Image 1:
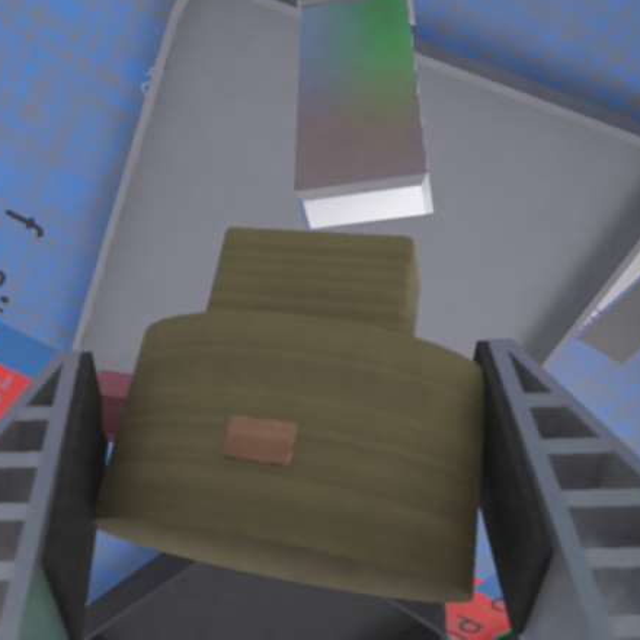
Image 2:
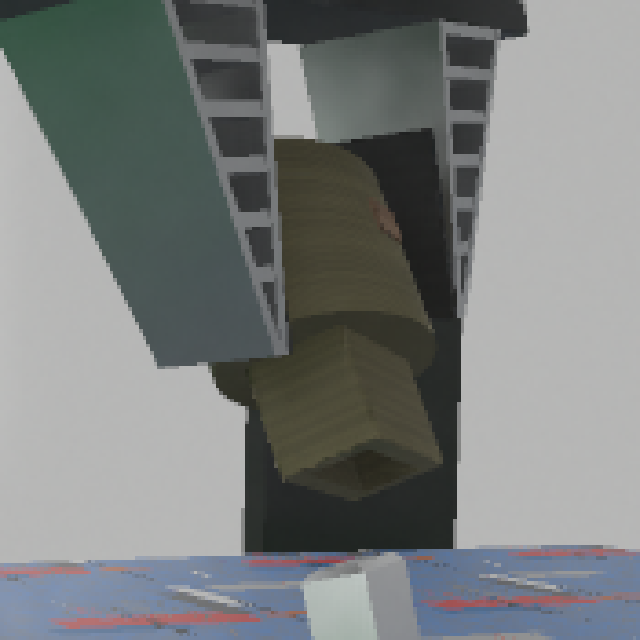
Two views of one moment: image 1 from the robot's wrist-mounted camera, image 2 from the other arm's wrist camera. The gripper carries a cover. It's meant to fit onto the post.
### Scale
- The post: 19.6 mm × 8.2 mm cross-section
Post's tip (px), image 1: (364, 207)
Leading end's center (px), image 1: (324, 256)
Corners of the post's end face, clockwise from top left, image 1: (303, 201), (420, 185), (425, 213), (311, 228)
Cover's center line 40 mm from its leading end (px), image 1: (270, 558)
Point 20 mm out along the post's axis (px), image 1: (368, 316)
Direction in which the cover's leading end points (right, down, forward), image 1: [0.21, -0.85, 0.49]
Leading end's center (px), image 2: (366, 471)
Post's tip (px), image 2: (353, 561)
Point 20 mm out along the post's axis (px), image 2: (322, 407)
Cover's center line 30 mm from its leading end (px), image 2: (295, 267)
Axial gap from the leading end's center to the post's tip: 11 mm
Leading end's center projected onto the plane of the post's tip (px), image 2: (382, 554)
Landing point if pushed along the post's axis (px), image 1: (324, 201)
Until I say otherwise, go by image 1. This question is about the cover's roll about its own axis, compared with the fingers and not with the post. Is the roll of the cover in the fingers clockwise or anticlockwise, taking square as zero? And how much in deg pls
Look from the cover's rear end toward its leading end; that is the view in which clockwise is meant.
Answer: Anticlockwise, 12°
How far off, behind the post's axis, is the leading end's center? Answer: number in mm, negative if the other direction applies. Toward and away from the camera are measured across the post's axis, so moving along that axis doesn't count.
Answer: -2
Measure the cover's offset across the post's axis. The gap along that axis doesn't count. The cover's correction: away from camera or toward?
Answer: Away from the camera.
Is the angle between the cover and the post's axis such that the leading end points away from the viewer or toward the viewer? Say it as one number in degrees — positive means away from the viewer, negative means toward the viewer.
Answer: -12
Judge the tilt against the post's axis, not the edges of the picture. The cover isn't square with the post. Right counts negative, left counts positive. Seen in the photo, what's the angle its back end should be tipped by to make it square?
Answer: -9°
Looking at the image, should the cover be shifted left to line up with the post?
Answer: No
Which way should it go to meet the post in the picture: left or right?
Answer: Right
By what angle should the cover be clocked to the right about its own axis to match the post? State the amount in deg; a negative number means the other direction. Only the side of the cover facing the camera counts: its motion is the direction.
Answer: -2
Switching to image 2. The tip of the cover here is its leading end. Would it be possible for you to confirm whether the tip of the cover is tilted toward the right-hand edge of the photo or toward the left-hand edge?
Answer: It is tilted toward the right-hand edge.
